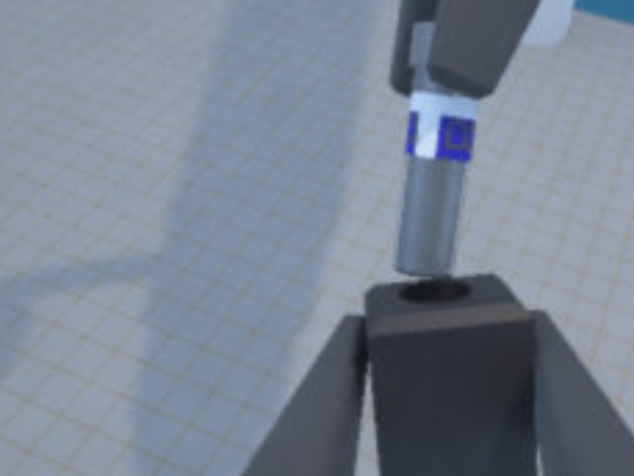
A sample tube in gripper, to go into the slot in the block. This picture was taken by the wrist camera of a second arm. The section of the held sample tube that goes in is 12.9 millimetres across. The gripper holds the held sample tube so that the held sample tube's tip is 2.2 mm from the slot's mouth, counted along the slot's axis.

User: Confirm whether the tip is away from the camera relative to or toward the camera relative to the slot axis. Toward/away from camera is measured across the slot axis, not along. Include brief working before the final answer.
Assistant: Tip at (422, 271), slot at (435, 291)
Gap along the axis ≈ 2.2 mm
Pushed straight in, it lands at (423, 282)
Its miss has a component of 9.8 px away from the camera
Scale that way ≈ 1.52 px/mm
Offset = 9.8 / 1.52 = 6.4 mm
=> Away
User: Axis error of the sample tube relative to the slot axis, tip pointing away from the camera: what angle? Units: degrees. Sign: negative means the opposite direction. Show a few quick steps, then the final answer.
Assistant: If it were straight, the sample tube would be seen about 74° from end-on
It's seen about 78° from end-on
Its back end leans 78 - 74 = 4° away from the camera, so its tip points toward the camera
=> -4
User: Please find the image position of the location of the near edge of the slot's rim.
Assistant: (436, 303)
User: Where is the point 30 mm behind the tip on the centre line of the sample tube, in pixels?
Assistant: (442, 120)
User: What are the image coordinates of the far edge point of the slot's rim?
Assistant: (434, 280)
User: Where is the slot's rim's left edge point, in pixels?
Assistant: (398, 293)
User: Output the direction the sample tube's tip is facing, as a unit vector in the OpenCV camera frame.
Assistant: [-0.14, 0.98, 0.15]
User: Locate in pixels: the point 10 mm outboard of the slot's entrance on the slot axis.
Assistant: (431, 240)
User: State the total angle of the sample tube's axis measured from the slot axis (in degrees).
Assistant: 12°
